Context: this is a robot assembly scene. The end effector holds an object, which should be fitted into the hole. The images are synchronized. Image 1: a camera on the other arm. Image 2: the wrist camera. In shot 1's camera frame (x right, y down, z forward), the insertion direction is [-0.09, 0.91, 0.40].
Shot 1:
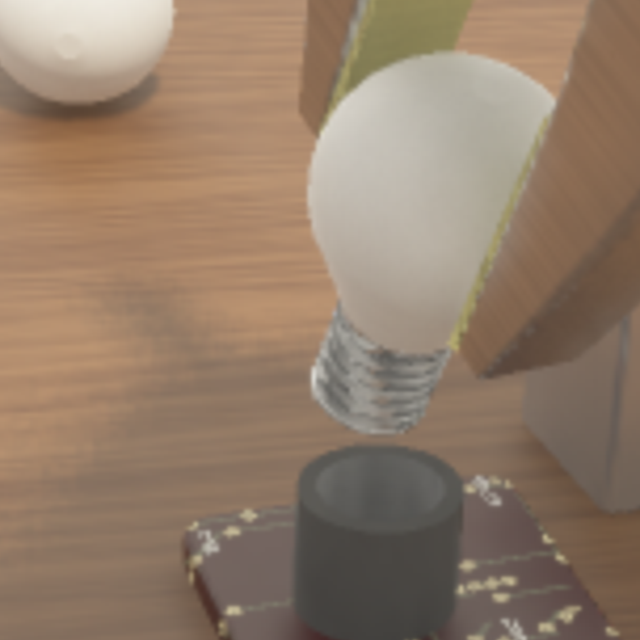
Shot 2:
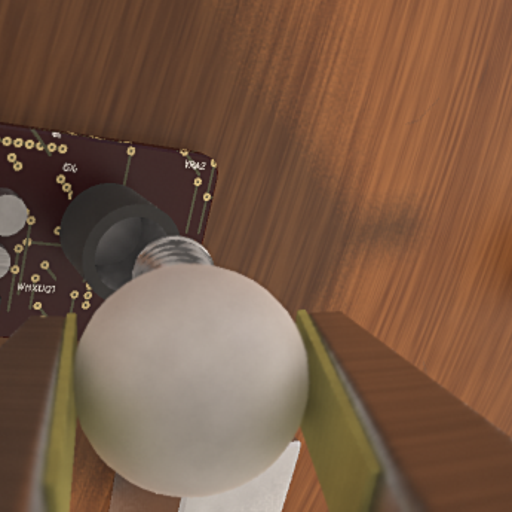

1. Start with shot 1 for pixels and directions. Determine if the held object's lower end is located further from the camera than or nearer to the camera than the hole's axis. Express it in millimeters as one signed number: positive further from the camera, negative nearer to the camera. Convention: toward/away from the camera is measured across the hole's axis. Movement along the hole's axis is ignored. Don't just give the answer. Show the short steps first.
Shot 1: leading end at (367, 394), hole at (381, 487)
Shot 2: leading end at (173, 271), hole at (133, 255)
Let g be the gap along the axis, d the offset away from shot 1's camera, and s the offset to the right in shot 1
s ≈ -2.1 mm
In shot 1 it looks 10.4 mm out along the axis: 0.85 g + 0.53 d = 10.4
In shot 2 it looks 6.8 mm out along the axis: 0.49 g + 0.84 d + 0.22 s = 6.8
Solving: g = 10.8 mm, d = 2.4 mm
Answer: 2.4
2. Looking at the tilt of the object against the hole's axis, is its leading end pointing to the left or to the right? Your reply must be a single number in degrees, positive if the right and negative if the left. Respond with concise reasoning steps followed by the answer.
Leading end at (367, 394)
30 mm back along its center line: (445, 204)
If it were straight, that would be at (381, 154)
The difference has a component of 66.3 px to the right
At about 9.28 px/mm, that's 66.3 / 9.28 = 7.1 mm
Its rear end leans asin(7.1 / 30) = 14° that way, so its leading end points to the left
Answer: -14
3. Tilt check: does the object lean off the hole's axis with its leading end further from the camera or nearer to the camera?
Further
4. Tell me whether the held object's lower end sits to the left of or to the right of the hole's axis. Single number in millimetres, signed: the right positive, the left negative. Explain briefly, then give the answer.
Leading end at (367, 394), hole at (381, 487)
Gap along the axis ≈ 10.8 mm
Pushed straight in, it lands at (362, 475)
Its miss has a component of 18.8 px to the left
Scale that way ≈ 8.77 px/mm
Offset = 18.8 / 8.77 = 2.1 mm
Answer: -2.1
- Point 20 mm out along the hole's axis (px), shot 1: (390, 333)
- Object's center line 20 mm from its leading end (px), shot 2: (183, 333)
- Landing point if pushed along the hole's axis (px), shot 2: (149, 250)
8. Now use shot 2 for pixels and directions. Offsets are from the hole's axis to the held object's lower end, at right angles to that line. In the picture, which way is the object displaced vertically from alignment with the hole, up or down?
Up
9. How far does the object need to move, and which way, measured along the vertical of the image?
0.6 mm toward the bottom
